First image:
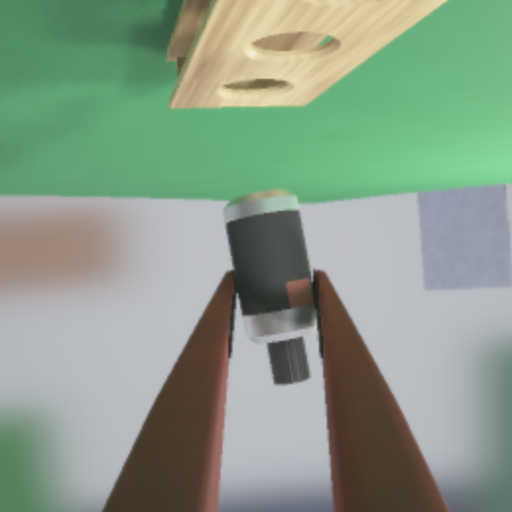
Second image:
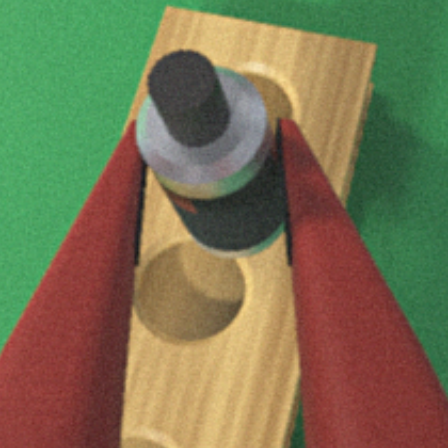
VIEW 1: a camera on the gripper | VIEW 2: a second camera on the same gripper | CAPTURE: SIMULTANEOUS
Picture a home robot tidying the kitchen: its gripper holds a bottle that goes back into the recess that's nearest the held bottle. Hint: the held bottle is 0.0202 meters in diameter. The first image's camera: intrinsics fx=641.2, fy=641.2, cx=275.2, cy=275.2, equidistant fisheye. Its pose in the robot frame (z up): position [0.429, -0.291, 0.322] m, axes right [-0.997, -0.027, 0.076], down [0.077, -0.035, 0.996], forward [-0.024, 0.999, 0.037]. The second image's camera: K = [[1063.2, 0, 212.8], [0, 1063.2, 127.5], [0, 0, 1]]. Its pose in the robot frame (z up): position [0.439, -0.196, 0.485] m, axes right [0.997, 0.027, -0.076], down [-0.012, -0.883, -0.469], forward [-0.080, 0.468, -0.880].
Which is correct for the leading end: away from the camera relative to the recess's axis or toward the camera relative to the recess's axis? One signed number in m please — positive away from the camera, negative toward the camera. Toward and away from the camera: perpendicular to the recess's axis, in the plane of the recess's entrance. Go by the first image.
-0.0003
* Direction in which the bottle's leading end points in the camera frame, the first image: [-0.18, -0.98, 0.00]
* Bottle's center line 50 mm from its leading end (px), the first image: [292, 378]
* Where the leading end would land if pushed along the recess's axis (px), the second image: [249, 285]
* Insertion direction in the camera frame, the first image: [-0.08, -1.00, -0.04]
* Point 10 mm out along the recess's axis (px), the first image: [295, 82]
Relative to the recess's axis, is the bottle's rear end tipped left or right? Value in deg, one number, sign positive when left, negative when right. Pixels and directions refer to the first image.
-6
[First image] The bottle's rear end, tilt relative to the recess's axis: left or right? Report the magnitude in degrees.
Right, 6°
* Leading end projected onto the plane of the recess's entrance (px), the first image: [247, 51]
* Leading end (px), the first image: [258, 196]
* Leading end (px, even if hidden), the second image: [238, 209]
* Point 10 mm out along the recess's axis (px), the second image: [187, 270]
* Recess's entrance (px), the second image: [191, 286]
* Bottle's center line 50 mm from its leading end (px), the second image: [181, 81]
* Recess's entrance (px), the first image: [292, 48]
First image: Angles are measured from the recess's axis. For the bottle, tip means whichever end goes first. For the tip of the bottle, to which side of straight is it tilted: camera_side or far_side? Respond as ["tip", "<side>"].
["tip", "far_side"]
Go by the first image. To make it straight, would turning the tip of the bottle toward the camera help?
Yes
